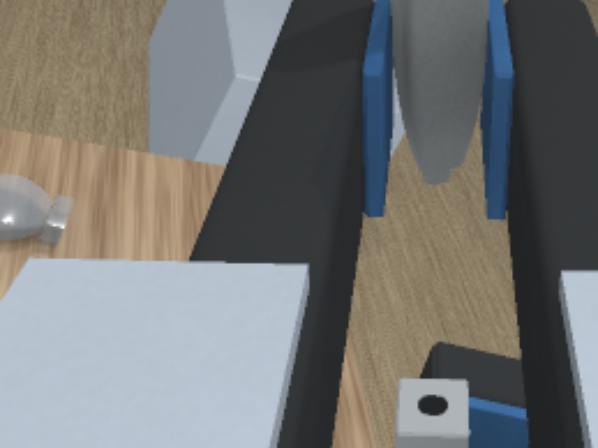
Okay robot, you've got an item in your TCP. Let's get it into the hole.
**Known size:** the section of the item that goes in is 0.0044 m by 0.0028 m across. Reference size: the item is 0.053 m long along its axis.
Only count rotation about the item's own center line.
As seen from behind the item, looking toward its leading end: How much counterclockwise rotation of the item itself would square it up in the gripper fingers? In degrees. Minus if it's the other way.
-21
